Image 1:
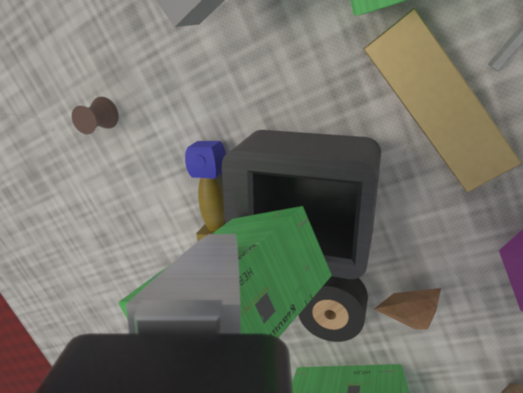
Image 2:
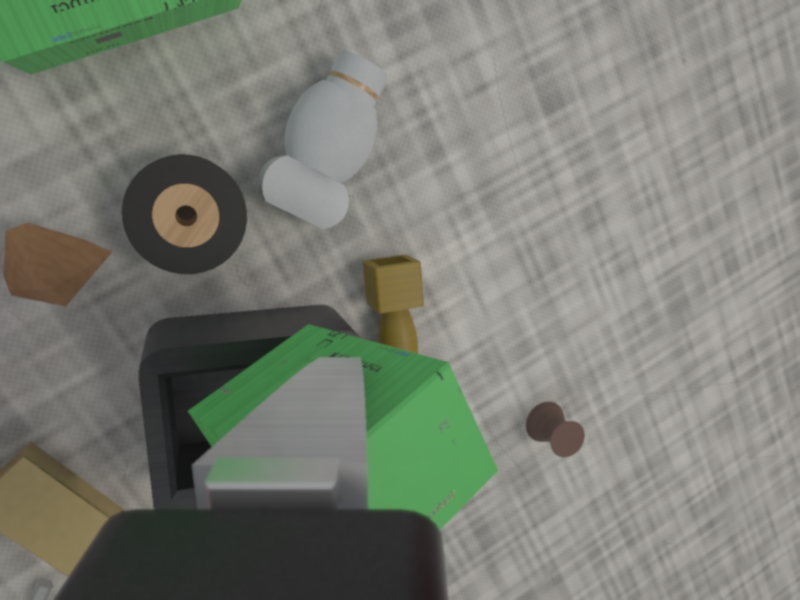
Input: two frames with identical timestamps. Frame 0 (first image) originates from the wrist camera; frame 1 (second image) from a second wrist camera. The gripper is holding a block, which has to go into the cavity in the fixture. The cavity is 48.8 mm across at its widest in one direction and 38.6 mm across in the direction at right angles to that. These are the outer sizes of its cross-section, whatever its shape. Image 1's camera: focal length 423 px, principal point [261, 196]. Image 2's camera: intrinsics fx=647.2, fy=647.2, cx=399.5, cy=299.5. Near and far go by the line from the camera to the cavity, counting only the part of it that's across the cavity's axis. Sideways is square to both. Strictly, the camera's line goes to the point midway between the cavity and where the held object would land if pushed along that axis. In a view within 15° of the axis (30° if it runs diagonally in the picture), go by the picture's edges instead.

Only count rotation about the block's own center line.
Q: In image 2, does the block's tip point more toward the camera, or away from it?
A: Away

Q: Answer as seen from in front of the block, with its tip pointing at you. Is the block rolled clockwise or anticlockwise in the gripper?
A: Clockwise

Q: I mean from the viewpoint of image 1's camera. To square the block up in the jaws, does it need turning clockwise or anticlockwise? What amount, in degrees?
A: Clockwise, 22°
